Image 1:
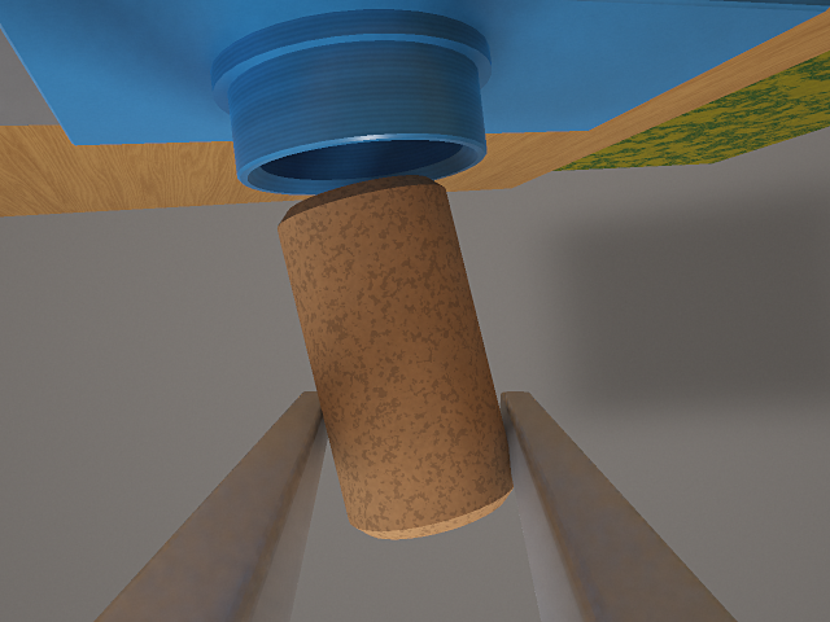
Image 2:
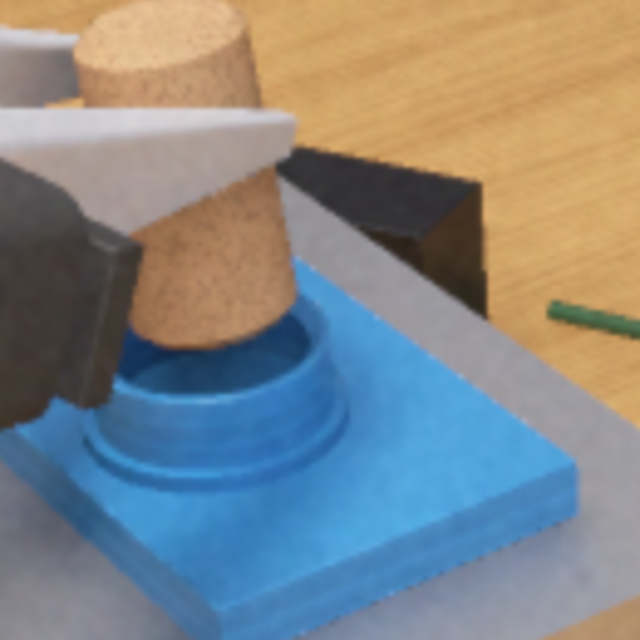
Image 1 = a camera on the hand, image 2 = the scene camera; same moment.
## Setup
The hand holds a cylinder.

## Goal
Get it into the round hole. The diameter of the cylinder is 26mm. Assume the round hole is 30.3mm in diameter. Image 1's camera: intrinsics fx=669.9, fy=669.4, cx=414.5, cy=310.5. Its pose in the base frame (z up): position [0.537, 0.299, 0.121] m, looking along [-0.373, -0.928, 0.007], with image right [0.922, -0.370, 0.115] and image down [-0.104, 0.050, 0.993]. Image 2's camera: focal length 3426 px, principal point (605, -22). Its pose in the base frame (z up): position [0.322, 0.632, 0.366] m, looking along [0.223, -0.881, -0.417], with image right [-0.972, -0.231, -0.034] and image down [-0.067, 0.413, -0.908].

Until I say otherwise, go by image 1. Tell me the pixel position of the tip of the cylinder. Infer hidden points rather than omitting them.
(359, 197)
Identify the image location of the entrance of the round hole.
(364, 170)
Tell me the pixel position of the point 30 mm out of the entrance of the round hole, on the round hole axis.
(387, 369)
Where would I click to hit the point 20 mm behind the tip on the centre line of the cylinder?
(390, 326)
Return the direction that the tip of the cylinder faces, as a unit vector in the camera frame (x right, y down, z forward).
[-0.24, -0.97, 0.00]
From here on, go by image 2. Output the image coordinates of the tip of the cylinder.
(216, 316)
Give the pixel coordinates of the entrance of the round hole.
(209, 337)
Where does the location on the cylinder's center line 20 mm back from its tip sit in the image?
(192, 197)
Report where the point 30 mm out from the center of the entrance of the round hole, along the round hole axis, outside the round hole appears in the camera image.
(192, 163)
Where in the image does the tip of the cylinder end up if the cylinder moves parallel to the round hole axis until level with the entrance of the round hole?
(218, 337)
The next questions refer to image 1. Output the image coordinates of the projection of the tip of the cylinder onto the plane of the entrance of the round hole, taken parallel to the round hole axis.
(356, 172)
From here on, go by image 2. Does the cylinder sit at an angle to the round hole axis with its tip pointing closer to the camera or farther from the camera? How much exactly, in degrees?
4.7° closer
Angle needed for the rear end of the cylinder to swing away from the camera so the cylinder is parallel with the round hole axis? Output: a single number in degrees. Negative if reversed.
-4.7
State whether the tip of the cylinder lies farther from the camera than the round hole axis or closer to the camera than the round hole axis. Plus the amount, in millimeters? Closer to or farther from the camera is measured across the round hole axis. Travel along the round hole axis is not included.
0.4 mm closer
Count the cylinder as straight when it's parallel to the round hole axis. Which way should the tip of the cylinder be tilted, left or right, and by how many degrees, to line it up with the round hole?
Left, 5.5 degrees
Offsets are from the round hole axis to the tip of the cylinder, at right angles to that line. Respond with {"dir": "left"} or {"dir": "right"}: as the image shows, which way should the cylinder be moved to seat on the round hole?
{"dir": "left"}
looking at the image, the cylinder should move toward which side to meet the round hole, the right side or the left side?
the left side
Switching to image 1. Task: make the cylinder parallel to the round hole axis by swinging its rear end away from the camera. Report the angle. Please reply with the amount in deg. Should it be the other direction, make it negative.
0.8
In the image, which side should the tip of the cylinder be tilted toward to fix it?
Right
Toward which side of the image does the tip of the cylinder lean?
Left
